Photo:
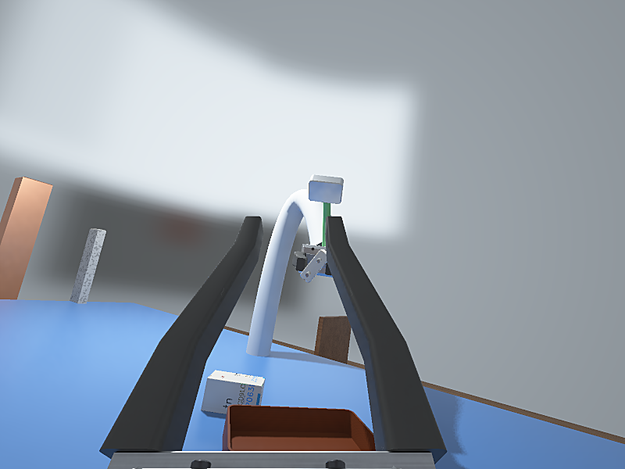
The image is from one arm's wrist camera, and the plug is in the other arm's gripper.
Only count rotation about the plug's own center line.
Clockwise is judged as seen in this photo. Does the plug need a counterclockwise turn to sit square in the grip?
yes
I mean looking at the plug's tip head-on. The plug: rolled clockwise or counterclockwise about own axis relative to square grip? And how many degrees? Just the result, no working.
31.8° clockwise
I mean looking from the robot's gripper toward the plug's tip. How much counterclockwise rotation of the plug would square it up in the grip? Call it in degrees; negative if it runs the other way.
-31.8
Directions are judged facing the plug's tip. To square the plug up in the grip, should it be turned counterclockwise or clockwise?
counterclockwise
